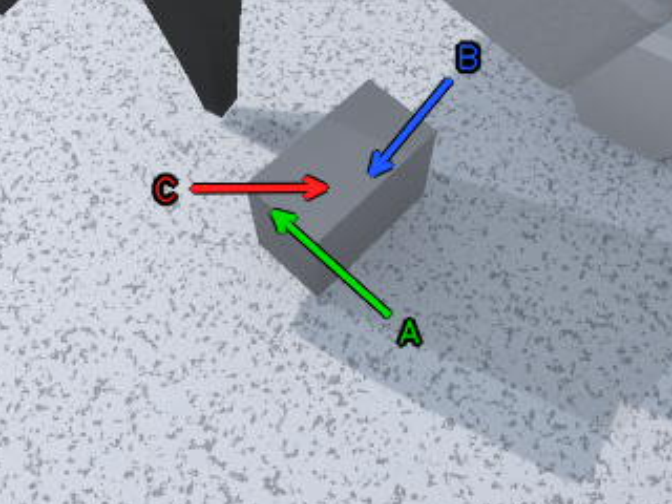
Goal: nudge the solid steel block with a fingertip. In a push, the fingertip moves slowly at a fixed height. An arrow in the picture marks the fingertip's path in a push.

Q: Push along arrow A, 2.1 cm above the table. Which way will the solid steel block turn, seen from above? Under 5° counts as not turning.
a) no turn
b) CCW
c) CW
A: c
